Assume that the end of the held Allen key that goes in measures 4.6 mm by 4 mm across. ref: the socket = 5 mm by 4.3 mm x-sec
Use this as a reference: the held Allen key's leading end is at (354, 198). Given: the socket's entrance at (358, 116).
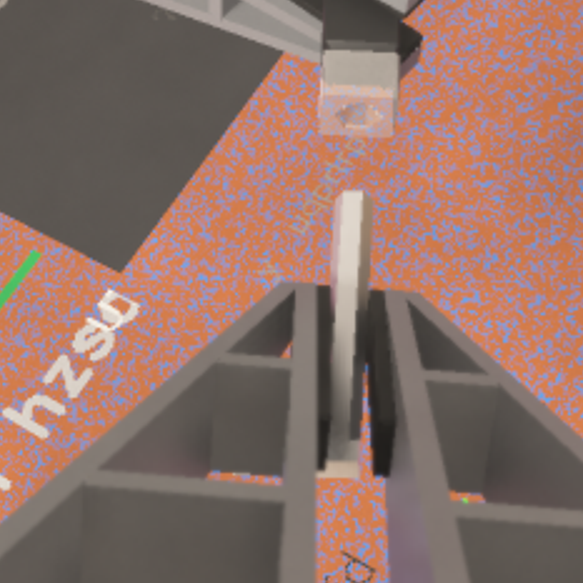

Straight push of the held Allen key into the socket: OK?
Not yet. Turn the held Allen key 10° clockwise, as seen from its rear end. Move the held Allen key 1.9 mm towards the camera. Then guide it straight in.
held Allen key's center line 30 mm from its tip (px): (340, 436)
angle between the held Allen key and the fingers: 41°
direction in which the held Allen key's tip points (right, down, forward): [0.08, -0.90, 0.44]
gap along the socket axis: 10.1 mm
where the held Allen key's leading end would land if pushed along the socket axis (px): (356, 125)
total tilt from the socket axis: 2°
